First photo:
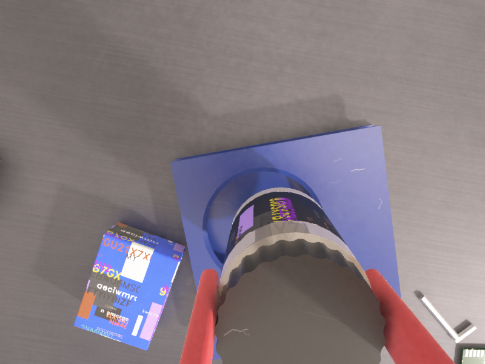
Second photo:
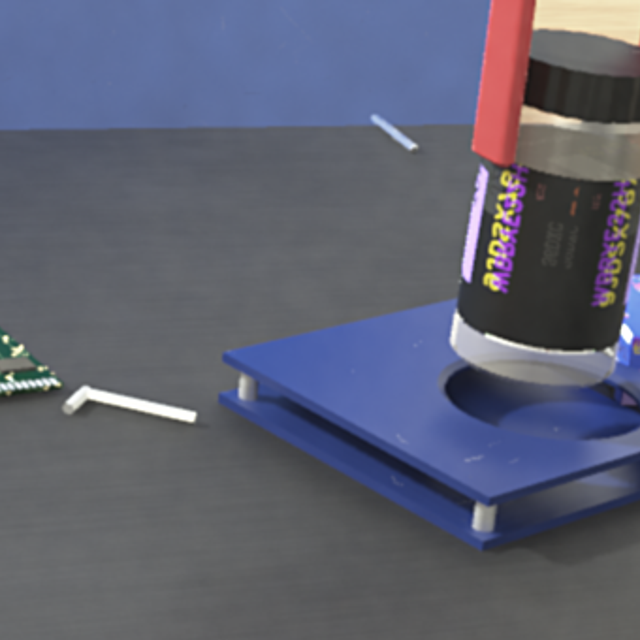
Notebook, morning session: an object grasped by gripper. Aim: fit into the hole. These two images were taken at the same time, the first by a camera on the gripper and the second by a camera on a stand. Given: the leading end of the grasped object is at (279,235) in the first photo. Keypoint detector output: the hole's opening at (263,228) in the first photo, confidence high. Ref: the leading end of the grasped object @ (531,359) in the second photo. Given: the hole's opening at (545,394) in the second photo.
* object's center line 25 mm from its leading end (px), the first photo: (283,254)
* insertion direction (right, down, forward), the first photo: [0.00, -0.17, 0.99]
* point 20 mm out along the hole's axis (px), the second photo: (556,323)
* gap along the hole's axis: 10.8 mm
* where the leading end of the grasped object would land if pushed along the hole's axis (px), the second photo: (525,397)
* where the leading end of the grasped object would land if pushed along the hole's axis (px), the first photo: (277,228)

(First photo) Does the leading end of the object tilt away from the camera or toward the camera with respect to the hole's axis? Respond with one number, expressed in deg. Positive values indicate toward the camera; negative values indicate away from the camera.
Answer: -0.5

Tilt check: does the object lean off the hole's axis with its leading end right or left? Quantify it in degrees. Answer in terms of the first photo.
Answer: 1.8° right

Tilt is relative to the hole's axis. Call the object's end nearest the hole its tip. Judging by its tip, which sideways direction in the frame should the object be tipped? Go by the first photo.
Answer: Left

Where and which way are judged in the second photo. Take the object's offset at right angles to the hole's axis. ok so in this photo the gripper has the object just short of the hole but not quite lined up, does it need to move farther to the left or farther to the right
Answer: farther to the right

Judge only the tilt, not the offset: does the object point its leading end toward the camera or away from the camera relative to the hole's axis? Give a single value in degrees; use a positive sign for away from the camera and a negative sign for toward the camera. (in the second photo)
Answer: -1.1
